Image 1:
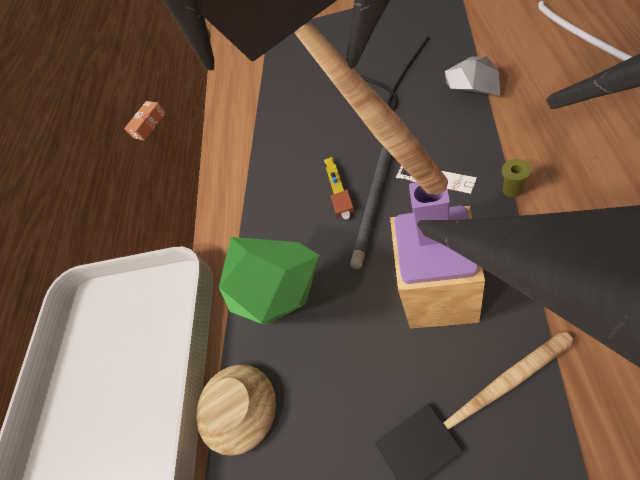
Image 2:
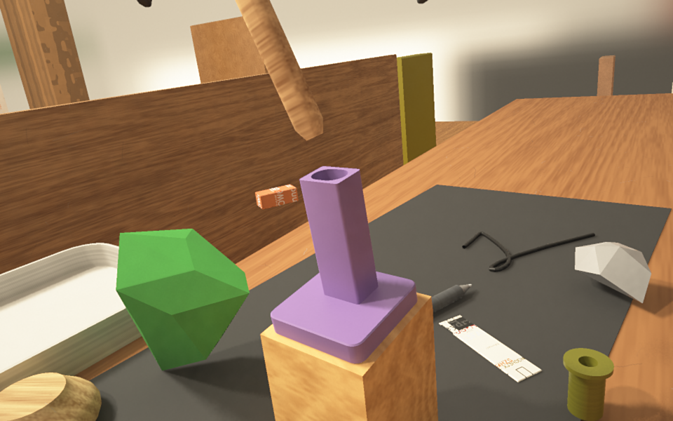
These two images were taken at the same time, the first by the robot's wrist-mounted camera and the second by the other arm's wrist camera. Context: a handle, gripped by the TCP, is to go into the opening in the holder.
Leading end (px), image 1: (439, 189)
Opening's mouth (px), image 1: (428, 192)
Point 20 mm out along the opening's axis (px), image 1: (426, 168)
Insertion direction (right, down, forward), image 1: [0.28, 0.39, 0.88]
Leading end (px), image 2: (314, 136)
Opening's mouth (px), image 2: (329, 174)
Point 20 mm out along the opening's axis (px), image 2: (317, 113)
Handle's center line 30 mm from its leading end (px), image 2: (270, 39)
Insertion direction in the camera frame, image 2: [0.17, 0.91, 0.38]
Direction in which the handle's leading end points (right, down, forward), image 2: [0.41, 0.90, 0.14]
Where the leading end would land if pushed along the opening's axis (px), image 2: (324, 184)
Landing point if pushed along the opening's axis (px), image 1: (440, 206)

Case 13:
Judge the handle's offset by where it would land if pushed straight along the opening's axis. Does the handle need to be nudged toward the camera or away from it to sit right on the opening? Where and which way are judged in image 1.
Away from it

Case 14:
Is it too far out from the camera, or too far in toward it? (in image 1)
Too far in toward the camera, 7 mm.

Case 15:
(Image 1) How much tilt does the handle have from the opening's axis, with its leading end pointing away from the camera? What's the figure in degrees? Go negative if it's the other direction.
1

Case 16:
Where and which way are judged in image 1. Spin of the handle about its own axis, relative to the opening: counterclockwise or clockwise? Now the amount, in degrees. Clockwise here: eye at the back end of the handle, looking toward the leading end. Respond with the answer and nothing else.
Counterclockwise, 4 degrees

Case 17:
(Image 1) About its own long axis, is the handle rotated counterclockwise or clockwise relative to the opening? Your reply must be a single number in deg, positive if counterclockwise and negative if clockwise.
4

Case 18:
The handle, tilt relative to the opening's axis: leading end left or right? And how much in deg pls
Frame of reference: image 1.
Right, 19 degrees

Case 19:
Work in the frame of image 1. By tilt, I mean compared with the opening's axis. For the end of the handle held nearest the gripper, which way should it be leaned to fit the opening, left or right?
right

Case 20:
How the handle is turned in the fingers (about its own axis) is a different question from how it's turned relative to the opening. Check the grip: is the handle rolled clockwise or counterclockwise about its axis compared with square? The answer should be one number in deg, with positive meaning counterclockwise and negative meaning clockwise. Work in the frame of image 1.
1

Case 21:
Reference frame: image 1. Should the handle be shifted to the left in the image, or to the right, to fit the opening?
It should be shifted to the left.

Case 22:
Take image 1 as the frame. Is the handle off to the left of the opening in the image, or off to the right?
It's off to the right.

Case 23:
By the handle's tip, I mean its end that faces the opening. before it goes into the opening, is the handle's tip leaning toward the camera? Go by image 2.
yes
